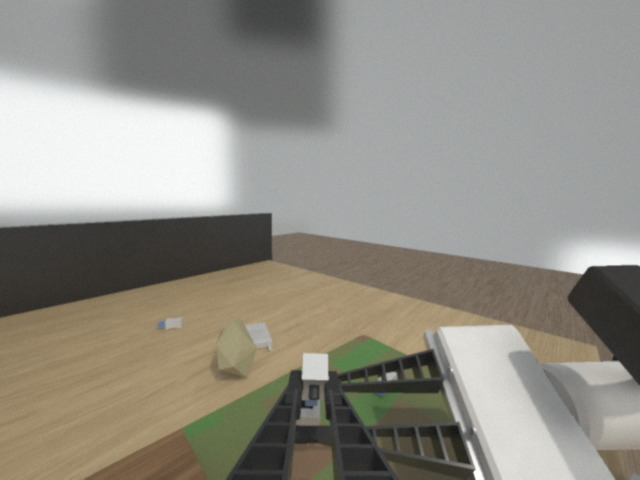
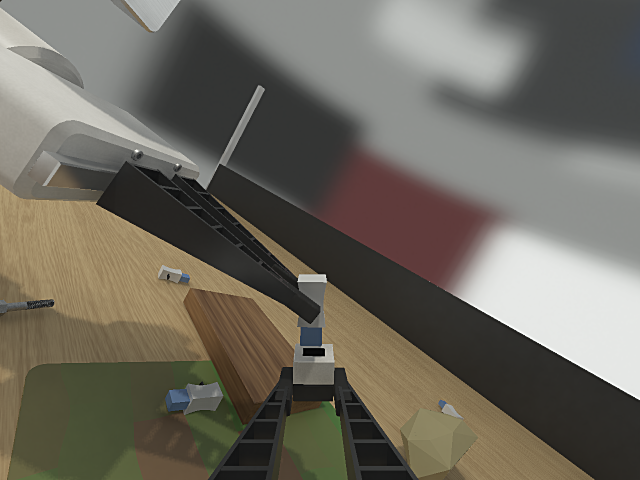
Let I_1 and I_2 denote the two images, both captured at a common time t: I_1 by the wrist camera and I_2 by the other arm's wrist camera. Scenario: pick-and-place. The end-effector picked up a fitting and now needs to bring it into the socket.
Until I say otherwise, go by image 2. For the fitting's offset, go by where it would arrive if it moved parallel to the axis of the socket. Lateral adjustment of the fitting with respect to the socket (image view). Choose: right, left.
Right
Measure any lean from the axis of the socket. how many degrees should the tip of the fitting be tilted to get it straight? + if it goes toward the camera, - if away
-2°
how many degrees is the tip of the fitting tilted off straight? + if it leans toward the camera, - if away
+2°
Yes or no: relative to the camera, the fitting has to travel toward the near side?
No
